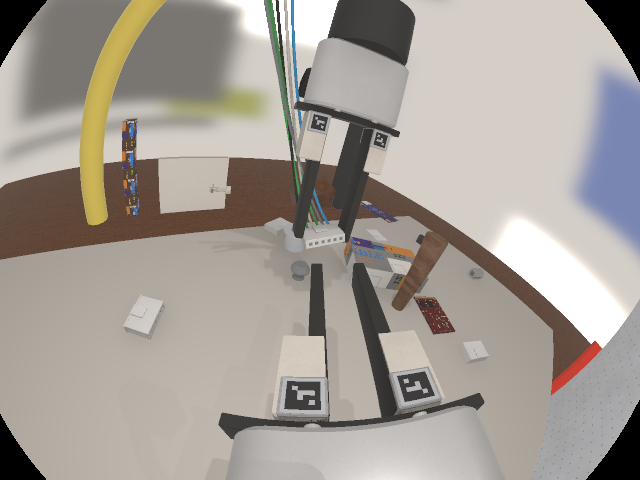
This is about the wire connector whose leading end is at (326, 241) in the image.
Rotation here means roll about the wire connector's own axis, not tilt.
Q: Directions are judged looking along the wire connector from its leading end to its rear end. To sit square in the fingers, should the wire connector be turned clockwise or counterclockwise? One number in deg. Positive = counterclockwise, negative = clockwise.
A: -16
